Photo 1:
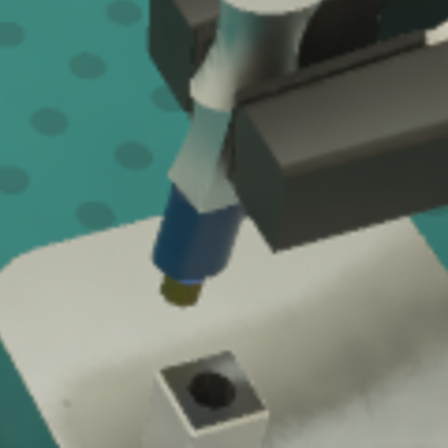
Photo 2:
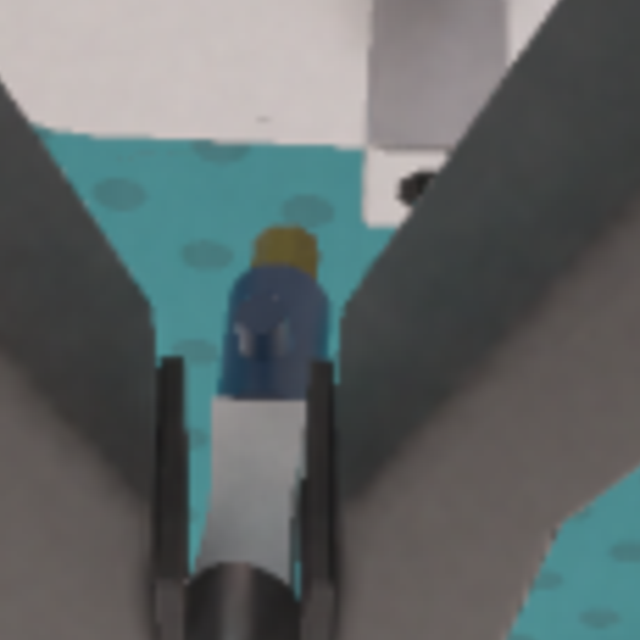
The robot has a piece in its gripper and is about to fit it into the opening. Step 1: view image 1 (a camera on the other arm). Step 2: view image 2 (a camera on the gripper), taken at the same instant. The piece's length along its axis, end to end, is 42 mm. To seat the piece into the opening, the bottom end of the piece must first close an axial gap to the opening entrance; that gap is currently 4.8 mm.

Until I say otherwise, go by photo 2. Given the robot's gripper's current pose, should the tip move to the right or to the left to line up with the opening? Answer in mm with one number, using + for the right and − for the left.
9

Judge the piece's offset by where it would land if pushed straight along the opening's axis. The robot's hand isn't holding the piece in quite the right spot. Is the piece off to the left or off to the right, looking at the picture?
It's off to the left.

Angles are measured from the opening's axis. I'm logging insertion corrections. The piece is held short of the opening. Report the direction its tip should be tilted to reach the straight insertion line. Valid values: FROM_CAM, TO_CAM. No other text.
TO_CAM

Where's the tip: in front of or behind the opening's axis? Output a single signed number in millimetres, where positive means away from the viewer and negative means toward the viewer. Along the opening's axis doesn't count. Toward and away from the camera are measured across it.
0

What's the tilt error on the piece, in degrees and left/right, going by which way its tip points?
3° right

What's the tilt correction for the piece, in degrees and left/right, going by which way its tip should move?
3° left
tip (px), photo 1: (179, 293)
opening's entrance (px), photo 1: (212, 390)
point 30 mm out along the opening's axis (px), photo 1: (253, 198)
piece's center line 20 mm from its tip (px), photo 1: (222, 154)
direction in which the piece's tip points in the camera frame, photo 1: [-0.08, 0.77, 0.63]
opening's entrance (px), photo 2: (433, 191)
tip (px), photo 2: (287, 245)
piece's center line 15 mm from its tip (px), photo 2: (266, 427)
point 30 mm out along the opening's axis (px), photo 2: (423, 598)
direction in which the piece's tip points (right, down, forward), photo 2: [0.09, -0.85, 0.52]
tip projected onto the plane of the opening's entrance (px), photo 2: (290, 183)
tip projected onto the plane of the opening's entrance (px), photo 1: (173, 322)

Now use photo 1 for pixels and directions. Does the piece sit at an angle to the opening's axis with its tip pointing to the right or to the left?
left

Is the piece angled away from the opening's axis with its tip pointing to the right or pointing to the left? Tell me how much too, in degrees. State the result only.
left, 4°
